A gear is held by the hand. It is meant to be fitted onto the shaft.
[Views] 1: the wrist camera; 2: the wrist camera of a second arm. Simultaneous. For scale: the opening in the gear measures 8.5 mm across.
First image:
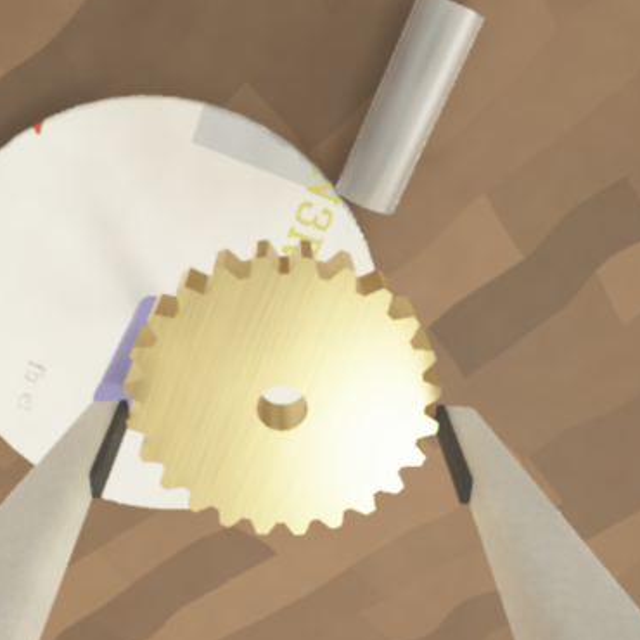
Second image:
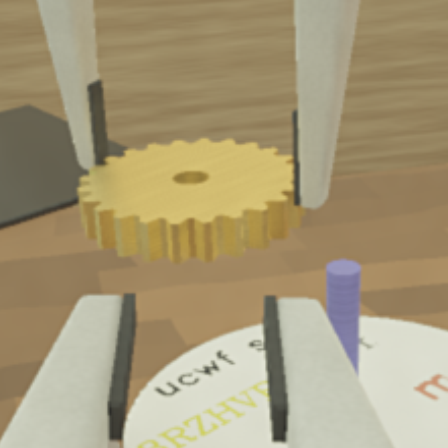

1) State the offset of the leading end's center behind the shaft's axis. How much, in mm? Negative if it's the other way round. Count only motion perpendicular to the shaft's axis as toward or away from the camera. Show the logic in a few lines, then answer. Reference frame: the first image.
The first image: leading end at (282, 382), shaft at (113, 400)
The second image: leading end at (193, 214), shaft at (343, 267)
Let g be the gap along the axis, d the offset away from the first image's camera, and s the offset to the right in the first image
s ≈ 29.0 mm
In the first image it looks -13.8 mm out along the axis: 0.53 g + 0.84 d - 0.16 s = -13.8
In the second image it looks 11.8 mm out along the axis: 0.89 g + 0.36 d + 0.27 s = 11.8
Solving: g = 11.9 mm, d = -18.4 mm
Answer: -18.4
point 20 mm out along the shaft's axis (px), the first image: (87, 458)
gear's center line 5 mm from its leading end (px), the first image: (282, 396)
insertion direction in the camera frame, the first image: [0.01, -0.44, 0.90]
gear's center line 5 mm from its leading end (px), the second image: (192, 194)
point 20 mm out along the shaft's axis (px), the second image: (343, 185)
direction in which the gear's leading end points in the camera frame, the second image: [0.06, 0.91, 0.42]
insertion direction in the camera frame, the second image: [0.05, 0.90, 0.42]
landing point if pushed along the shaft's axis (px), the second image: (196, 260)
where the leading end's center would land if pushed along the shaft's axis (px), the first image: (282, 353)
